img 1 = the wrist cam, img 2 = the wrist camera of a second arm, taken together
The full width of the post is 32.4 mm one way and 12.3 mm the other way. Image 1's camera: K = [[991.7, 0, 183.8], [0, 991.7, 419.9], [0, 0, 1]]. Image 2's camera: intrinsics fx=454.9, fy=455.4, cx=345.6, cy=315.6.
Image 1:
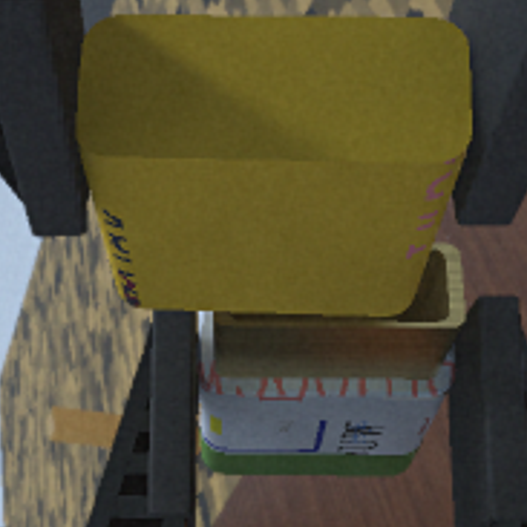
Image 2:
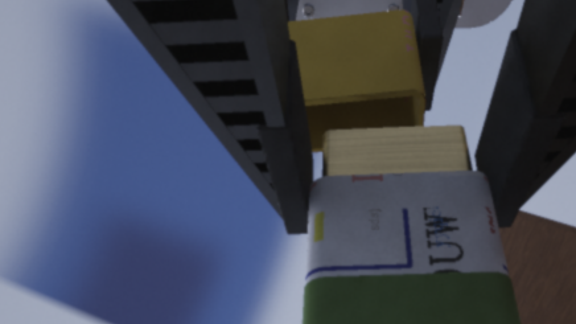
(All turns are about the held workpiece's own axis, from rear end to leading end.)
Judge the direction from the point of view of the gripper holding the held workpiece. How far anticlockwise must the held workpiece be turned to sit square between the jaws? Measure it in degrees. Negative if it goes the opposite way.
5

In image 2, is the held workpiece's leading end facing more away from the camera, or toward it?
toward
